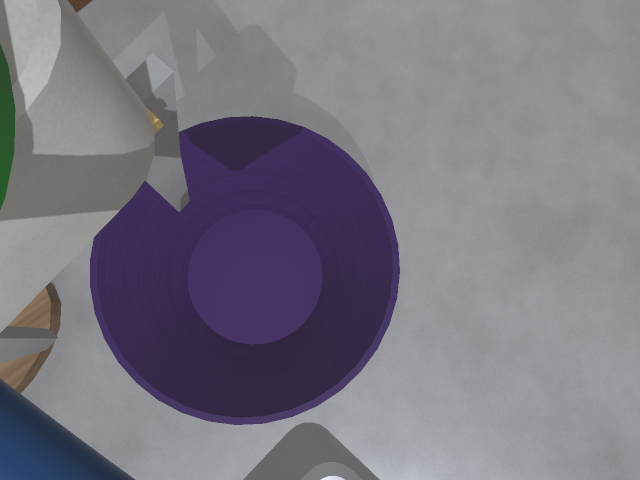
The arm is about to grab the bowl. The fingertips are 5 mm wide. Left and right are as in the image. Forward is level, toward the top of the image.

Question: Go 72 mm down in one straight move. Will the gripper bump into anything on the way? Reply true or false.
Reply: false
